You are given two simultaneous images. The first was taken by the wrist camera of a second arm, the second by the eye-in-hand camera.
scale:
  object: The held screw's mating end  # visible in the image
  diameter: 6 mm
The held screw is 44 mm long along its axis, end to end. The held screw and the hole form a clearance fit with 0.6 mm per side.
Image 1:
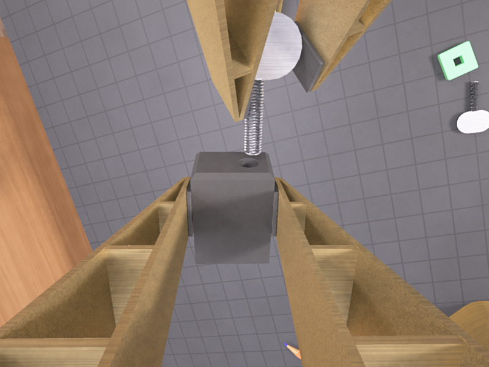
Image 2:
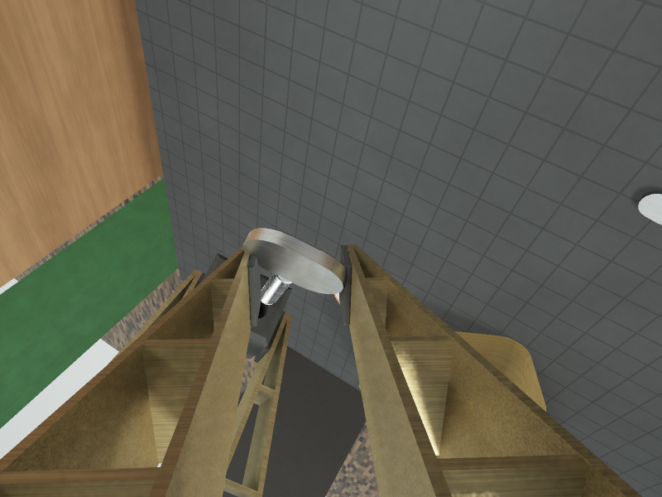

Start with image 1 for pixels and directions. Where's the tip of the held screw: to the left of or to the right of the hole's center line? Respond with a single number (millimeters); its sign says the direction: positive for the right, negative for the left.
+1.3
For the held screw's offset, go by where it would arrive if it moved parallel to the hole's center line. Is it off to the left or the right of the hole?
right
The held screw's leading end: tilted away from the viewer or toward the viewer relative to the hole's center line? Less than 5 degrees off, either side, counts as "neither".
neither
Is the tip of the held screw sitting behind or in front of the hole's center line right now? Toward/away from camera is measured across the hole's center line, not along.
behind
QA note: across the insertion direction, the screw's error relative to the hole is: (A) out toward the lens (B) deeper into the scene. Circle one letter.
B
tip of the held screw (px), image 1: x=252, y=152
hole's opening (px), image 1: x=248, y=162
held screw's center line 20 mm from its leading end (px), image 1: x=254, y=94
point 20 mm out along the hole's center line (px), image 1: x=250, y=104
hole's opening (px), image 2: x=257, y=306
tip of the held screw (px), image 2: x=268, y=295
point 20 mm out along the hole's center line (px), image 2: x=270, y=290
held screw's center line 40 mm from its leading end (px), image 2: x=301, y=255
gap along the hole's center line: 2.1 mm
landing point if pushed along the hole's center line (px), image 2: x=267, y=297
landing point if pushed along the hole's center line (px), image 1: x=252, y=157
